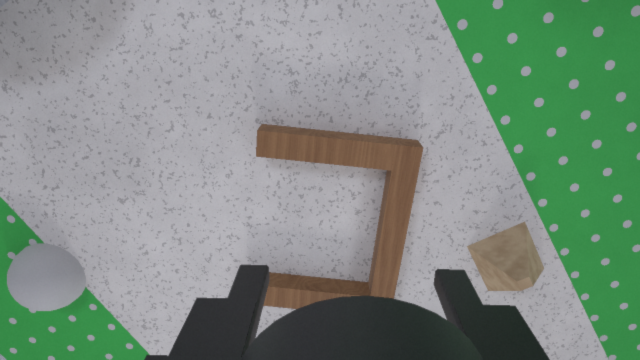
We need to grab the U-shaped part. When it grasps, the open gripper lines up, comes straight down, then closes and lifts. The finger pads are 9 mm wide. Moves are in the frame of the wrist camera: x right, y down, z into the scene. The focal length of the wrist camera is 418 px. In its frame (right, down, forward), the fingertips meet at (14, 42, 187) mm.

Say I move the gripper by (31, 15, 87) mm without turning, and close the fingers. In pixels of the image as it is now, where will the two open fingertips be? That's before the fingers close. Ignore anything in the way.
(332, 265) and (444, 268)

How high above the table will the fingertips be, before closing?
7 mm

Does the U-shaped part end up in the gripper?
Yes.
